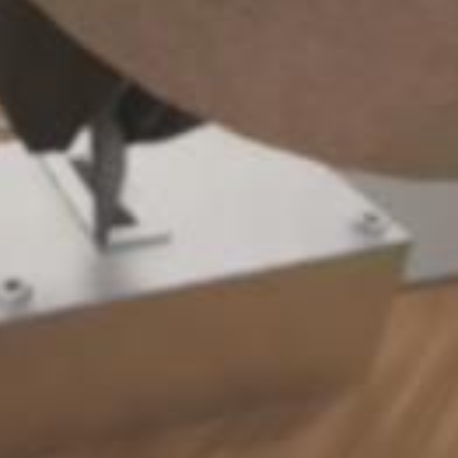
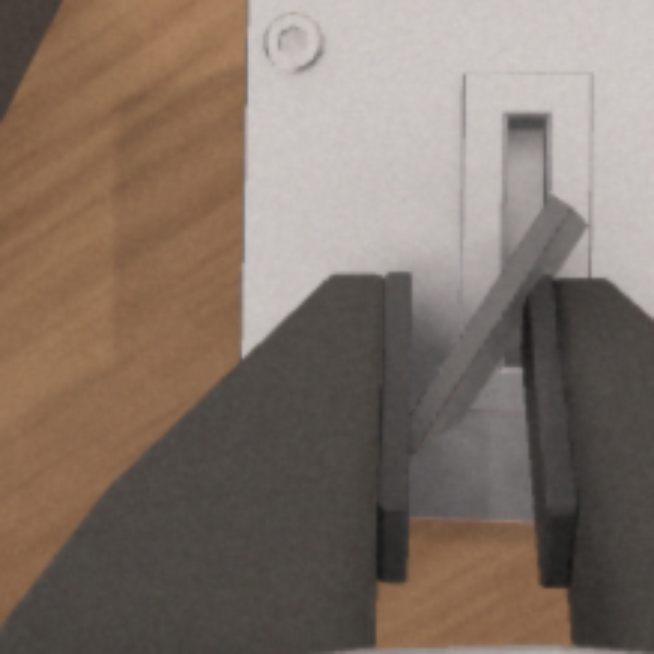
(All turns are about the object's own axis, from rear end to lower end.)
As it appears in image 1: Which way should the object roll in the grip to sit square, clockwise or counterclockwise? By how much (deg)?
32° counterclockwise
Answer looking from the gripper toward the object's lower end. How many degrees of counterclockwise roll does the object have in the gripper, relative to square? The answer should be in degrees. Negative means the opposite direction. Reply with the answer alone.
-32
